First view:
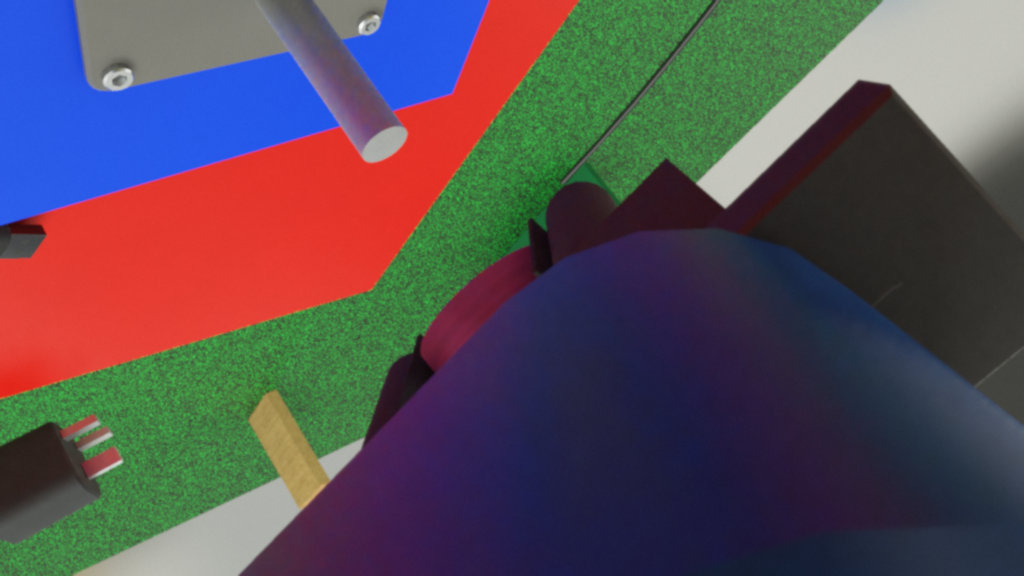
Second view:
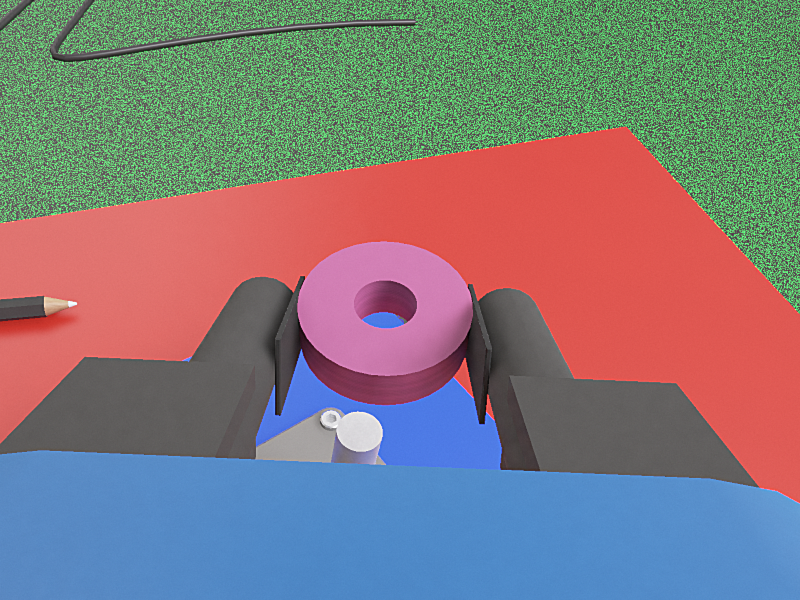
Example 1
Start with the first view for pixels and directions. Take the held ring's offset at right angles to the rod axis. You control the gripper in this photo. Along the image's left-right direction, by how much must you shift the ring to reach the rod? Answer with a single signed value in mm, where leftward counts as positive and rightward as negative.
-1.4 mm
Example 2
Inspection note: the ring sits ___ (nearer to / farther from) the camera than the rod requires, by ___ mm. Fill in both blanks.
Nearer to, 4.0 mm
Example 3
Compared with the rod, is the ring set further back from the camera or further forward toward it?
Further forward
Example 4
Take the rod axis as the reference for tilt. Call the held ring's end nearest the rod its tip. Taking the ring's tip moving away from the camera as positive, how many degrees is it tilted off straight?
3°
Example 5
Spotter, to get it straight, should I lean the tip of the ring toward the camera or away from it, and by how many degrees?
Toward the camera, 3°
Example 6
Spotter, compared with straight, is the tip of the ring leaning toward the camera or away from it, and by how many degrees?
Away from the camera, 3°
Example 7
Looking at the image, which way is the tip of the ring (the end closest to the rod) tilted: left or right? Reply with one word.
left
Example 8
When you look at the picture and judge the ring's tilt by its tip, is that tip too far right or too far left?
The tip is too far left.
